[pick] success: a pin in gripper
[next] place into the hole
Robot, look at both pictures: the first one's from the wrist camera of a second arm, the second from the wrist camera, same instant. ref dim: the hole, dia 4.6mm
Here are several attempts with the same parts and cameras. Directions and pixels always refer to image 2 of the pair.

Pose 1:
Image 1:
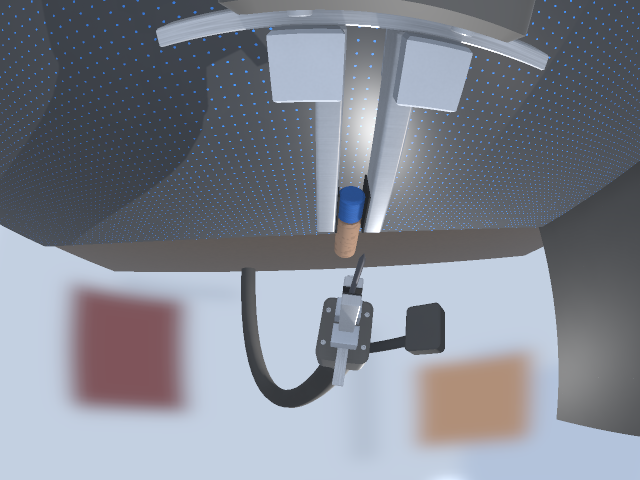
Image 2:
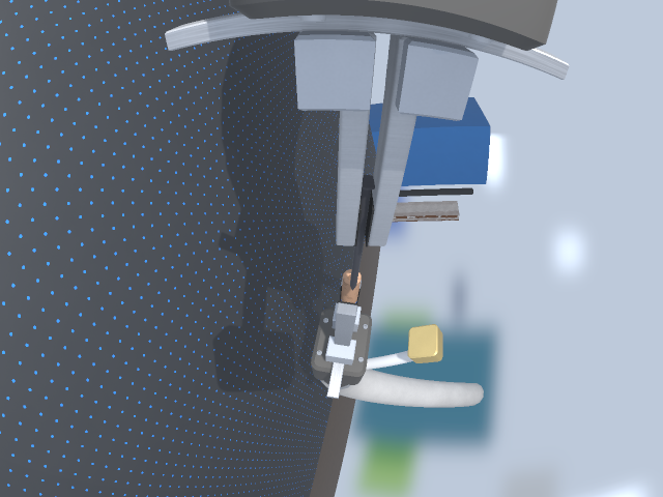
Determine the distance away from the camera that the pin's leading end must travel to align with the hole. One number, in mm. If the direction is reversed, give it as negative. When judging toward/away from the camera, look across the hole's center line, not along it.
10.4
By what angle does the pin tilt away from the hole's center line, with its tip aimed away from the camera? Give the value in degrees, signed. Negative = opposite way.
-2
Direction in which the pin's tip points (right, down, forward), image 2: [-0.01, 0.65, 0.76]
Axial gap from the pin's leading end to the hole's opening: 2.4 mm

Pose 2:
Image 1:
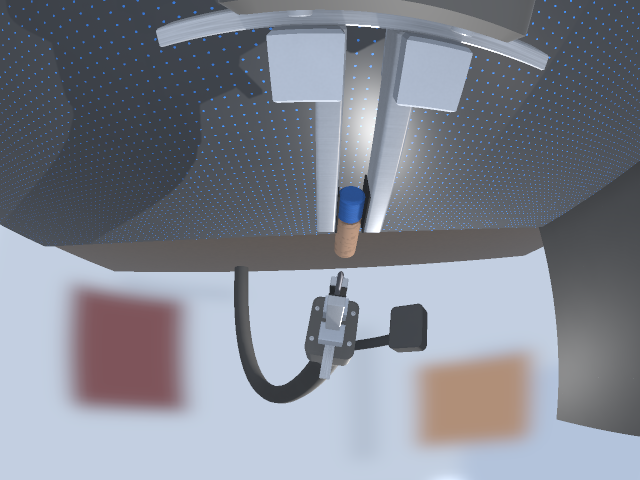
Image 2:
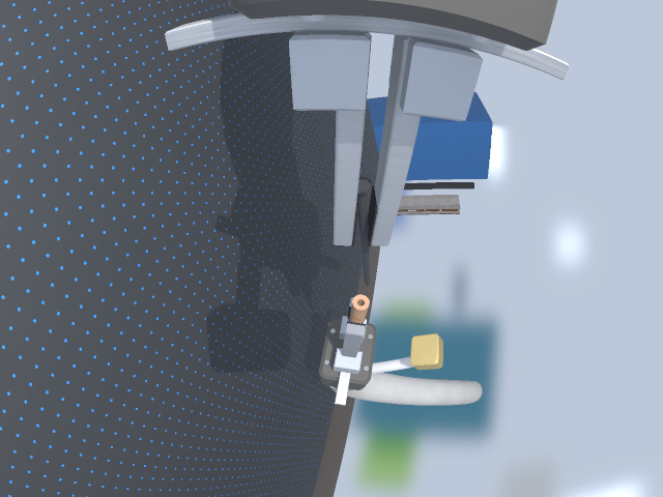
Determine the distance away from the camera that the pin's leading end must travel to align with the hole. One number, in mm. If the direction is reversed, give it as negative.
-0.6
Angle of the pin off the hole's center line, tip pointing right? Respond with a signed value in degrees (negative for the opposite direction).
8
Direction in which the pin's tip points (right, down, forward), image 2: [0.14, 0.60, 0.79]
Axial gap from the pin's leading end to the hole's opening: 21.2 mm

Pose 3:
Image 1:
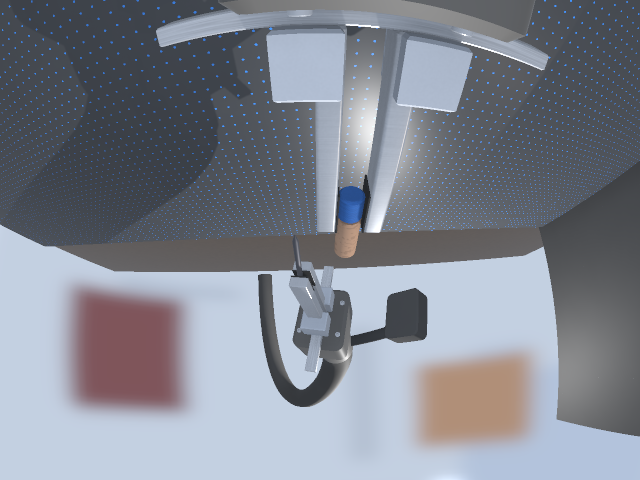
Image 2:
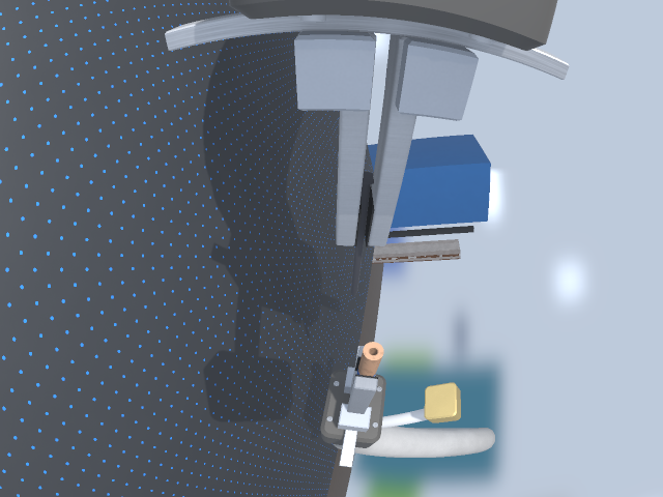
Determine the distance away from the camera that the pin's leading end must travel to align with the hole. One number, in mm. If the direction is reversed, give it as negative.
-26.8
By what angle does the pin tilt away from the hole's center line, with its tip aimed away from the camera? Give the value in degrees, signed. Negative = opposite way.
0
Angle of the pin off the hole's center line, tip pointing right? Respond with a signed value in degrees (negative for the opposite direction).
0
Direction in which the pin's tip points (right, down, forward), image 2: [-0.01, 0.73, 0.69]
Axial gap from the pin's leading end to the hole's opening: 7.8 mm

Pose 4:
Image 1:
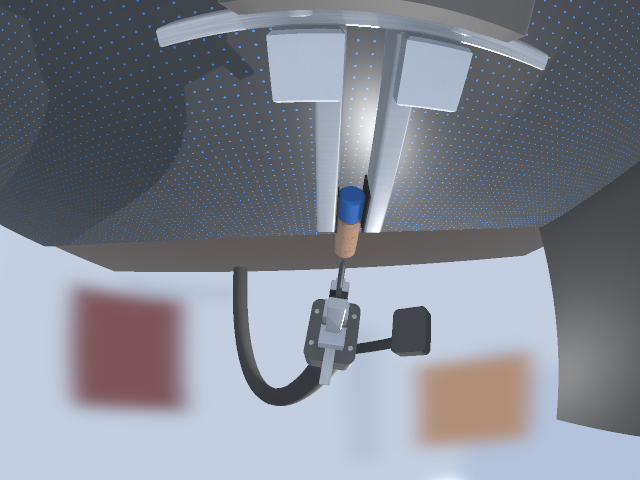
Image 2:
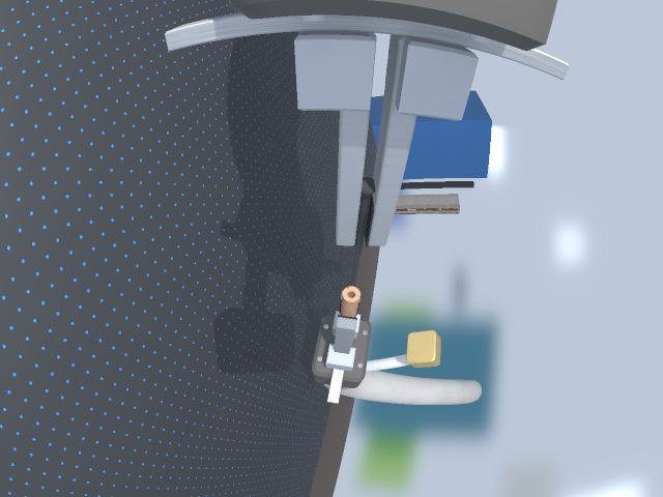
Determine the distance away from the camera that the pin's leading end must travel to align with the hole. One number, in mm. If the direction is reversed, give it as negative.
0.0
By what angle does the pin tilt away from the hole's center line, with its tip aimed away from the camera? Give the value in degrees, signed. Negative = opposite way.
0
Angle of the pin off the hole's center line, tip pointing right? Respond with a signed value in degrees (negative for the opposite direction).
0
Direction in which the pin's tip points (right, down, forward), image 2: [-0.01, 0.59, 0.80]
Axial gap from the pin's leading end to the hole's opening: 10.9 mm

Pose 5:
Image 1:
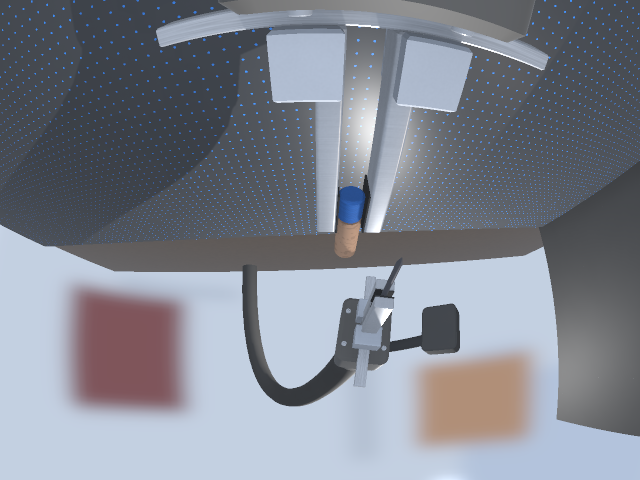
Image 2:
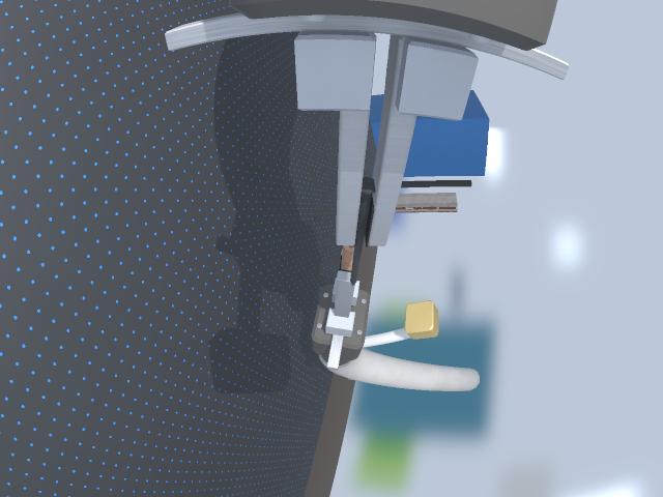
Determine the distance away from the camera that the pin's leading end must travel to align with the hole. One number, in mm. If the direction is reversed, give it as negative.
30.8
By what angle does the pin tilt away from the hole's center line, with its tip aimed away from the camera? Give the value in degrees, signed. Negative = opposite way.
0
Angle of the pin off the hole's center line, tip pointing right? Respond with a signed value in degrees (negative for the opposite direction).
1
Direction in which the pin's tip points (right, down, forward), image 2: [-0.01, 0.59, 0.80]
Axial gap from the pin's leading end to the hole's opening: 1.5 mm

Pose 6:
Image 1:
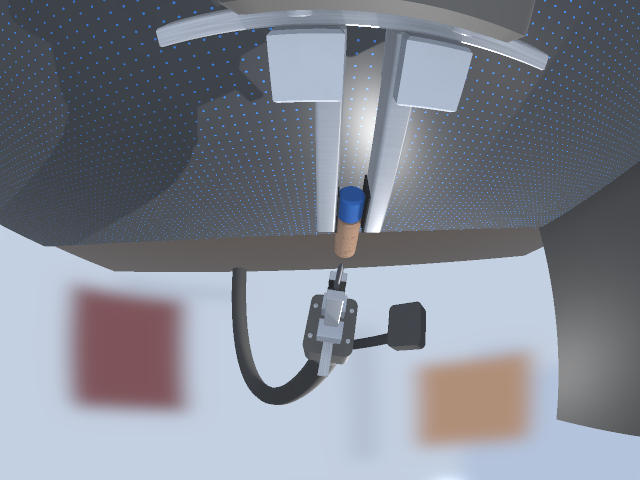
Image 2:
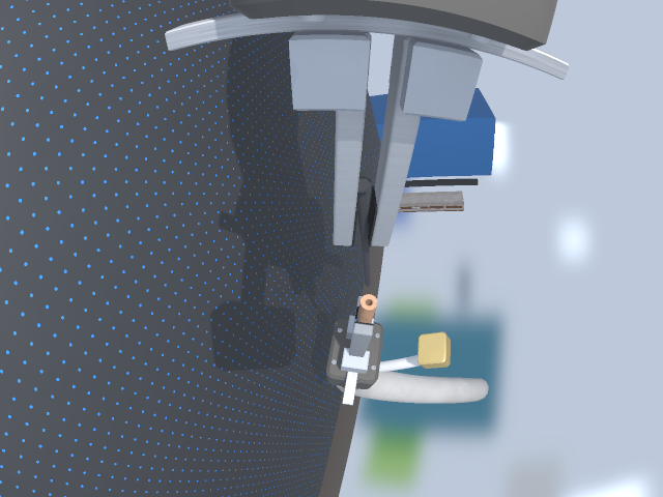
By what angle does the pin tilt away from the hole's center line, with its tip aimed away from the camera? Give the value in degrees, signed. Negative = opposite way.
0
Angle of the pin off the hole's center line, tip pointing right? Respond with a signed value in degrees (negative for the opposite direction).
8
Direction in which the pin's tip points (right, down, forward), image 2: [0.14, 0.61, 0.78]
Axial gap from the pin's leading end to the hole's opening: 19.2 mm
